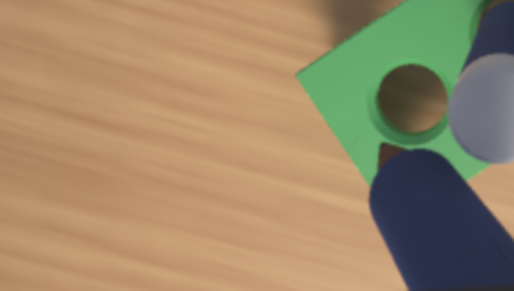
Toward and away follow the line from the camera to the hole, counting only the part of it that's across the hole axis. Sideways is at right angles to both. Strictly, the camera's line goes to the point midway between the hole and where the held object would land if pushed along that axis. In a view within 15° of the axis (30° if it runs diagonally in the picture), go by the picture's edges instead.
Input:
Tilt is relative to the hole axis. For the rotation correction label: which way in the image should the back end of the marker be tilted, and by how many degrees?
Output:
Left, 19°

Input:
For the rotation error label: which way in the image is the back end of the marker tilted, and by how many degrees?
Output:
Right, 19°

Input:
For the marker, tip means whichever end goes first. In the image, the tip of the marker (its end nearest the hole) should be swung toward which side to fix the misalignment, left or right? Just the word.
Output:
right
